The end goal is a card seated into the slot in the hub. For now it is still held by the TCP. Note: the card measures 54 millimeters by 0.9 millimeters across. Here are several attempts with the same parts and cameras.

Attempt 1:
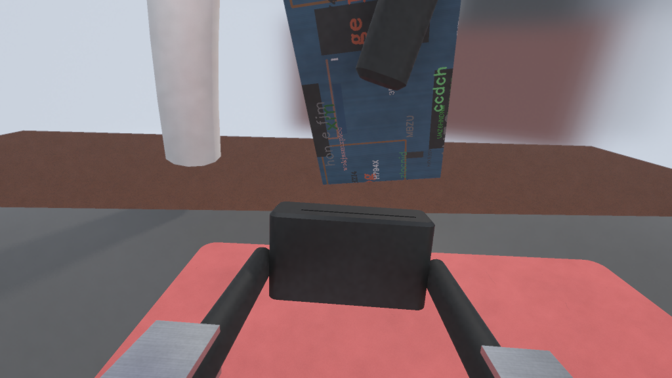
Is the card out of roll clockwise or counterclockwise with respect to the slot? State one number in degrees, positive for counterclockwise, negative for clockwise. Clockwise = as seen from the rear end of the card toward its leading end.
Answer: -3
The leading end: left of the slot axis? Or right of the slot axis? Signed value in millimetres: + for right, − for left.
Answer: 8.9
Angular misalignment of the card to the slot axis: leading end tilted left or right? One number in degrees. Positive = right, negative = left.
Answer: 7
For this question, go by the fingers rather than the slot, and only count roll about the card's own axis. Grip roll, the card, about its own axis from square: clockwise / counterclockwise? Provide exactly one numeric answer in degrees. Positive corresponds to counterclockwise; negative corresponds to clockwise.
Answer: -7
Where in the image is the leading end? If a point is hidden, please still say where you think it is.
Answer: (379, 180)
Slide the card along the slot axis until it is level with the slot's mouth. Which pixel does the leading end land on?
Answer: (377, 214)
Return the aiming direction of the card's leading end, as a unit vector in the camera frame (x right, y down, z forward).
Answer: [0.14, 0.76, 0.64]

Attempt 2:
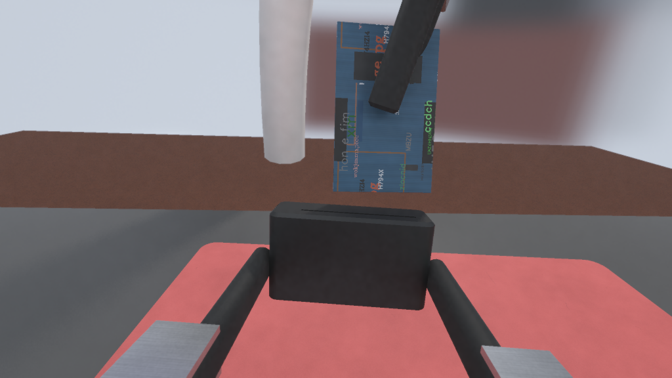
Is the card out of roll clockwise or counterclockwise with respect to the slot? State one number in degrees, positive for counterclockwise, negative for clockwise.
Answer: 8
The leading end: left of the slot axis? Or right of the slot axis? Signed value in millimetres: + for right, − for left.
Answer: 11.4
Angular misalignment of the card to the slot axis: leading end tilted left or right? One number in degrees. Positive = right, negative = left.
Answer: 3
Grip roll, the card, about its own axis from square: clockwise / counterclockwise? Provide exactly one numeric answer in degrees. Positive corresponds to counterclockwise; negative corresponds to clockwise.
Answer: 24
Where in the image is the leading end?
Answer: (382, 192)
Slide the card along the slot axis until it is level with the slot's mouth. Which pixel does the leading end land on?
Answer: (381, 203)
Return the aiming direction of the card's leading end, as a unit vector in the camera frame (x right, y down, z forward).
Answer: [-0.02, 1.00, 0.09]

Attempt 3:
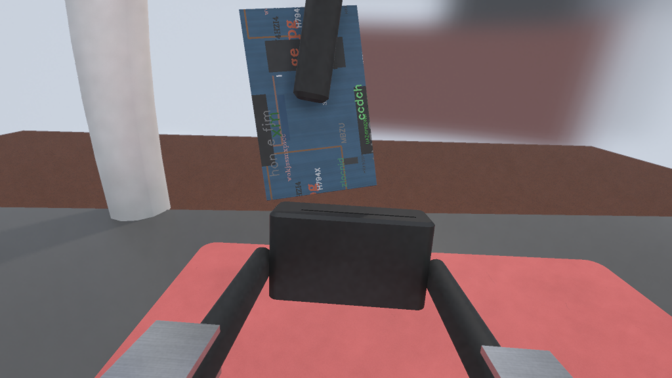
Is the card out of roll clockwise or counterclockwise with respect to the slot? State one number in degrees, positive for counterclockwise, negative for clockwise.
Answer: 13
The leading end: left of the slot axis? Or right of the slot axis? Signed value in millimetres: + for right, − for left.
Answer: -17.3
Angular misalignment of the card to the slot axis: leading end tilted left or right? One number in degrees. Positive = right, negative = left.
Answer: 10
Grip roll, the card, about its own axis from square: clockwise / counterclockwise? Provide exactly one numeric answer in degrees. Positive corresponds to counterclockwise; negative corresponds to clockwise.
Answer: 0
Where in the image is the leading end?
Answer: (323, 192)
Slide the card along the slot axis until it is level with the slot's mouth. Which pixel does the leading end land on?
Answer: (322, 209)
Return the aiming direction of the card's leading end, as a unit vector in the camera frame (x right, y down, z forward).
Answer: [0.12, 0.99, 0.09]

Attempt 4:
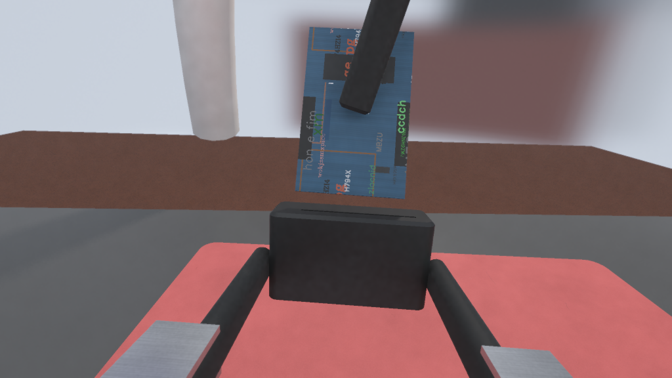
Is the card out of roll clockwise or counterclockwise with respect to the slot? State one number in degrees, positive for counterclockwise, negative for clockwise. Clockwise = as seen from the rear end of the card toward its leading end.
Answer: -1
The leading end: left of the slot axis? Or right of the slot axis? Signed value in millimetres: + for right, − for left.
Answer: -4.8
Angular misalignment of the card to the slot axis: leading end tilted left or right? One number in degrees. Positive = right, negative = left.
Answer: 0
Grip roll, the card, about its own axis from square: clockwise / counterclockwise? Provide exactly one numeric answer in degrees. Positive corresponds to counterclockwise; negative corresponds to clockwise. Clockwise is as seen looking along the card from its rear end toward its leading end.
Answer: 0
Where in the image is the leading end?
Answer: (349, 195)
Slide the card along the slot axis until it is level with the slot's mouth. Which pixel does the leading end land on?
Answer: (348, 209)
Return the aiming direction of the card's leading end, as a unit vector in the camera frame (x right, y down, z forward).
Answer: [-0.08, 0.99, -0.08]

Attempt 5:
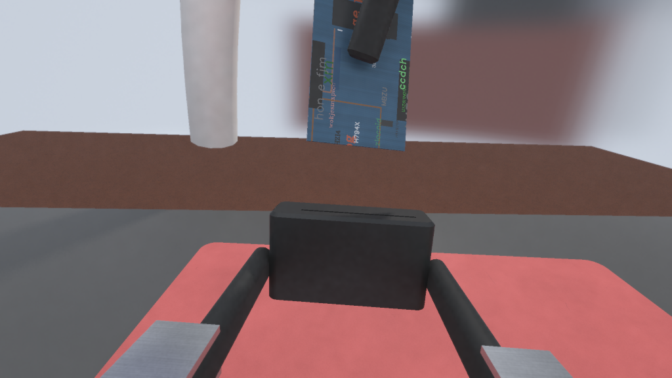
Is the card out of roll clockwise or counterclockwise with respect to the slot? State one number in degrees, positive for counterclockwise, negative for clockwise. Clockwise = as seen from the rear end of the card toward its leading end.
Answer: 20
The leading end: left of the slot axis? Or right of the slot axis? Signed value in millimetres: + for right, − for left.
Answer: -2.3
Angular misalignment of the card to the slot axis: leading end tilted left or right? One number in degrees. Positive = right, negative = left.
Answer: 1
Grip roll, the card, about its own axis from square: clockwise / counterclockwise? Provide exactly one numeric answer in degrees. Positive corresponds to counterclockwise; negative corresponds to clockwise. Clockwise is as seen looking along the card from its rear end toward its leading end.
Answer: 20
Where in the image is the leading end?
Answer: (358, 146)
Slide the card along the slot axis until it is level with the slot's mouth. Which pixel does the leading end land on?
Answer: (354, 204)
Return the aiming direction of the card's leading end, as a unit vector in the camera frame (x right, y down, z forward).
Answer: [-0.06, 1.00, 0.01]

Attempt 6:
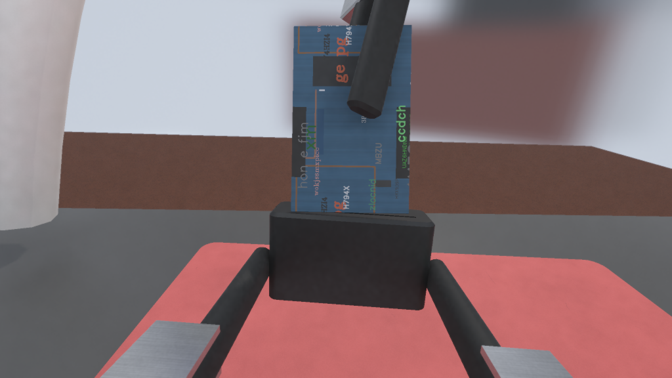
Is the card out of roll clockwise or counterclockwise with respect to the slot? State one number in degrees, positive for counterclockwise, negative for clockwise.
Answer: -1
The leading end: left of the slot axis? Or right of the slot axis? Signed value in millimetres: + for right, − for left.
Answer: -4.2
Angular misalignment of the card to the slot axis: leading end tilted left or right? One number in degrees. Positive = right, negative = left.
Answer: 3
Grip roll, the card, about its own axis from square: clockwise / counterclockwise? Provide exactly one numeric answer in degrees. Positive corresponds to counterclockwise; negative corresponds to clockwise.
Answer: -31
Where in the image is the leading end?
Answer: (349, 212)
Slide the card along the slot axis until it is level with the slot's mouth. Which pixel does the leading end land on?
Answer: (349, 215)
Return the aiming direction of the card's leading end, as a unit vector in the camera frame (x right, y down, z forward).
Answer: [-0.02, 1.00, 0.00]
